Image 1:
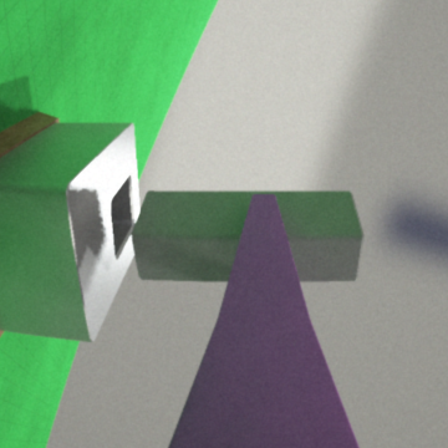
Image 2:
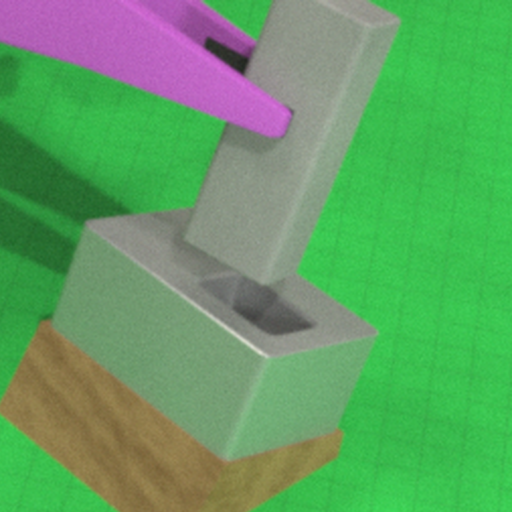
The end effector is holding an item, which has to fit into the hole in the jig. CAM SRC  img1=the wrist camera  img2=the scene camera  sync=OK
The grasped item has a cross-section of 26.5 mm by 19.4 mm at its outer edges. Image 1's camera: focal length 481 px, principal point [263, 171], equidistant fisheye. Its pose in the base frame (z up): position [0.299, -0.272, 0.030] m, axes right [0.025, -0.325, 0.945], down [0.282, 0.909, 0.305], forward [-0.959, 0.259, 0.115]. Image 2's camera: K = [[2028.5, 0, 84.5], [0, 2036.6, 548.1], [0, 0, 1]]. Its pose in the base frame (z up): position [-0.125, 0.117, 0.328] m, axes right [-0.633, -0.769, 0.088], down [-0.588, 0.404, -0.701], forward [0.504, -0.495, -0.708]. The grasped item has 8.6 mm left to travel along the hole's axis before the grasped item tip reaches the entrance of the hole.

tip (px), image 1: [142, 234]
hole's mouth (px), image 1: [123, 215]
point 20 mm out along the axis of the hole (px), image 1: [179, 217]
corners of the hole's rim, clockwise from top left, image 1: [131, 174], [135, 224], [116, 259], [110, 203]
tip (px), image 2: [238, 257]
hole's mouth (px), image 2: [256, 302]
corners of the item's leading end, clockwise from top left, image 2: [182, 240], [215, 229], [293, 274], [261, 286]
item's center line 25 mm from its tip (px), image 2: [273, 169]
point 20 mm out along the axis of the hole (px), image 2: [283, 233]
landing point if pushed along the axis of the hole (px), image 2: [226, 286]
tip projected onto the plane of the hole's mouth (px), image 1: [118, 233]
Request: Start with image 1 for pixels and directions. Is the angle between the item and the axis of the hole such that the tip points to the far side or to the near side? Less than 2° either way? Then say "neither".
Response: neither
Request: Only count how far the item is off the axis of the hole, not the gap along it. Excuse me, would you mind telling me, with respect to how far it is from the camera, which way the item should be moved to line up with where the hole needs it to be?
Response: Farther from the camera
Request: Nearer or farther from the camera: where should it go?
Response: farther
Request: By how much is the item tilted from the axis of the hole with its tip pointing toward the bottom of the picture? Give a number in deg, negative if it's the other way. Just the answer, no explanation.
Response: 1
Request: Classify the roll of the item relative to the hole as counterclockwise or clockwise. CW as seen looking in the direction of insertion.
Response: counterclockwise
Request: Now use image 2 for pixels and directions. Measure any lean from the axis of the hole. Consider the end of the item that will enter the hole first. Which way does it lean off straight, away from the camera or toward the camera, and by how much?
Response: Toward the camera, 2°
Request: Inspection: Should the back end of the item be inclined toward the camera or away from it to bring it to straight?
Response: The back end should be inclined 2° toward the camera.
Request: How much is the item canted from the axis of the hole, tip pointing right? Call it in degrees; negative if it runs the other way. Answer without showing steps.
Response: 0
